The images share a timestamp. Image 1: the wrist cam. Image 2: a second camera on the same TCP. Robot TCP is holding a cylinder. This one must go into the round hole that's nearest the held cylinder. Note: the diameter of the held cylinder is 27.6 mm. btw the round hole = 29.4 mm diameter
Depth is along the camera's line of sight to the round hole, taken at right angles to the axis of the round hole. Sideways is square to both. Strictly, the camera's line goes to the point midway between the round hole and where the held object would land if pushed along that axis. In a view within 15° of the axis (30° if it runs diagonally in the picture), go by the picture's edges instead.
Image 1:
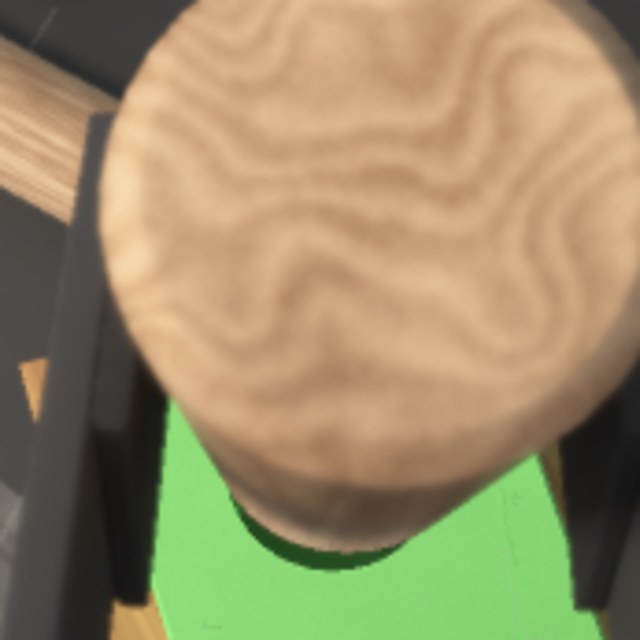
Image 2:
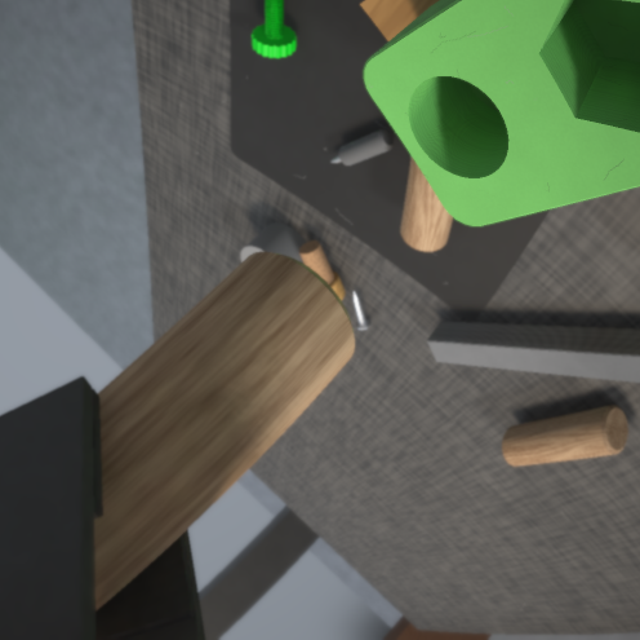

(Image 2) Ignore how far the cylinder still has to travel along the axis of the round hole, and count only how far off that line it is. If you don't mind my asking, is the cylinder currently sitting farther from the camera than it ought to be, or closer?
closer
